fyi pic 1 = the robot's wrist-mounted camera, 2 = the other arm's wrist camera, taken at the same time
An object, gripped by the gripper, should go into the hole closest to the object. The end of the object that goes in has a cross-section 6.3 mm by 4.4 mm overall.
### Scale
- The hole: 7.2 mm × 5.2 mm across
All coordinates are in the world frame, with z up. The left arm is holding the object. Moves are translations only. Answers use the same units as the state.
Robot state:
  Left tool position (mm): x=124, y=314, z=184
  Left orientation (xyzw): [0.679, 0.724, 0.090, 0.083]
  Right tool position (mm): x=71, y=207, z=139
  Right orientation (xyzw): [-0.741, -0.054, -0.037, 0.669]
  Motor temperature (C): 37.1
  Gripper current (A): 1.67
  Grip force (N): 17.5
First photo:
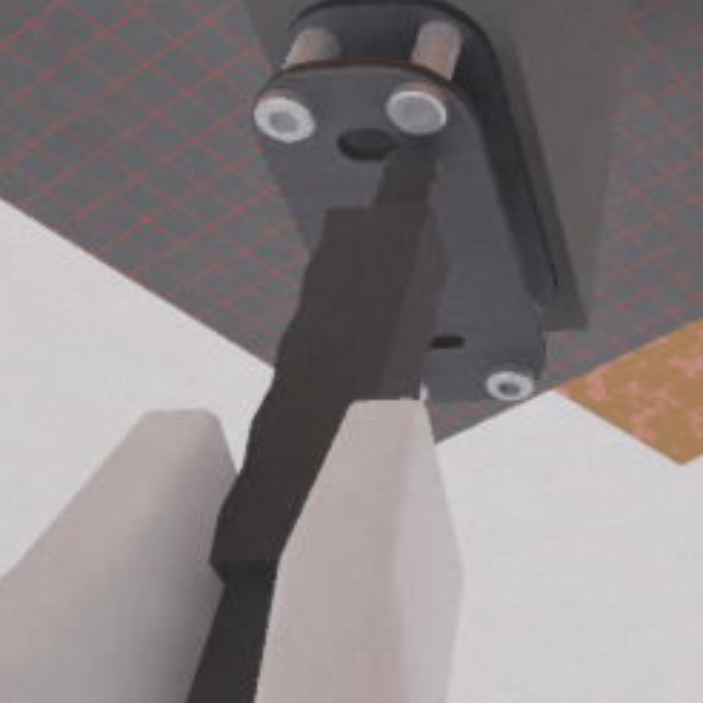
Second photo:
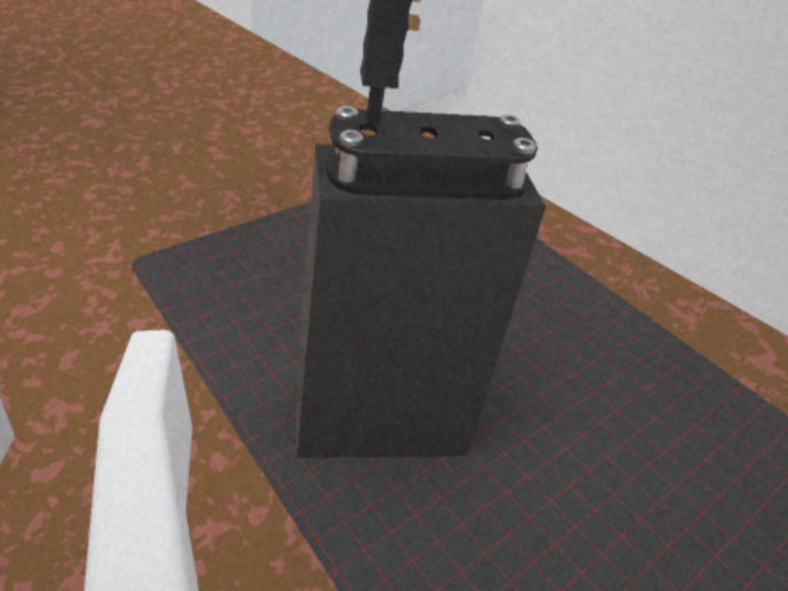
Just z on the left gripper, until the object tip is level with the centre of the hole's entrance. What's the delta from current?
x=0, y=0, z=-1
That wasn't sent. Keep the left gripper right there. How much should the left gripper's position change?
x=0, y=0, z=0
